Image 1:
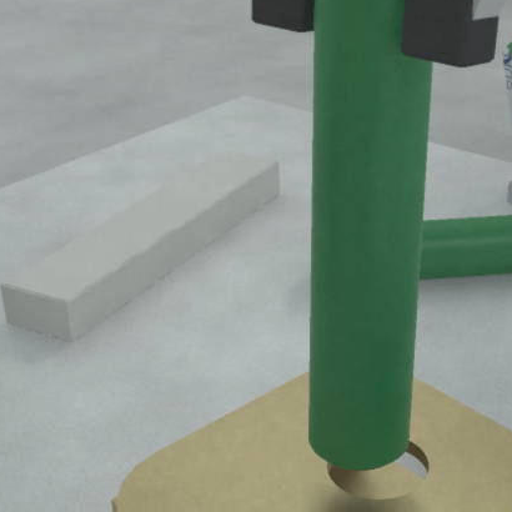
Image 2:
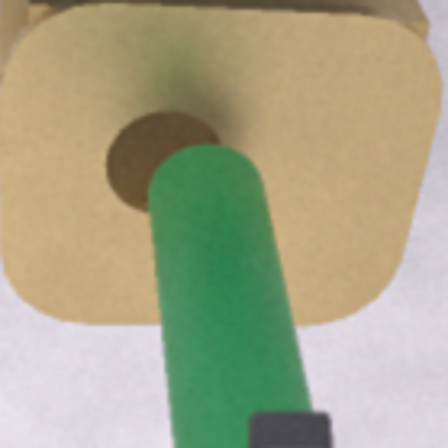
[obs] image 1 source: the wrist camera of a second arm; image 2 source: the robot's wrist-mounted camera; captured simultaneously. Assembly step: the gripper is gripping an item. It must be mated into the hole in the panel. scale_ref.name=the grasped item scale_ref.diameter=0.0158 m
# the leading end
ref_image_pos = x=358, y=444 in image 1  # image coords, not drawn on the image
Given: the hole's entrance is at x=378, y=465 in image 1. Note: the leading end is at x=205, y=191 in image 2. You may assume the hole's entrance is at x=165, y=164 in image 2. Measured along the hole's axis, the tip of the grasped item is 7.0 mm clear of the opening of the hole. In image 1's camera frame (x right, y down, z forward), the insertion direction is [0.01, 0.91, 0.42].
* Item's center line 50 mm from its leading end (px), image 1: x=370, y=144
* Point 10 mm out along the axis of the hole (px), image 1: x=377, y=414
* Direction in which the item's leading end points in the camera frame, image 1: [-0.03, 0.91, 0.41]
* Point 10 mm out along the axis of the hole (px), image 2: x=172, y=205
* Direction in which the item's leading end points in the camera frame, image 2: [-0.08, -0.69, 0.72]
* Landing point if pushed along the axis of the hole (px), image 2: x=199, y=162
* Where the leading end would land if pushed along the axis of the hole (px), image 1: x=359, y=479

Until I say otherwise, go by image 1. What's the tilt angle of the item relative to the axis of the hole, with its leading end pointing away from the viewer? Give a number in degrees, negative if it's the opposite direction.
-1

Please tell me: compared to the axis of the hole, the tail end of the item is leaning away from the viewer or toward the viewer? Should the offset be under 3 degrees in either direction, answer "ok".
ok

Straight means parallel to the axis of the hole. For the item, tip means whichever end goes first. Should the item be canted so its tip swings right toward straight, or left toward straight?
Right

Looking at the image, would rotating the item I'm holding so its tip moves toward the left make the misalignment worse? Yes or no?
Yes

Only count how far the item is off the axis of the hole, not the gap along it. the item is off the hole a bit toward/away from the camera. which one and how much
toward, 4 mm

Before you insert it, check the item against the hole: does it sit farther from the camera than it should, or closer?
Closer
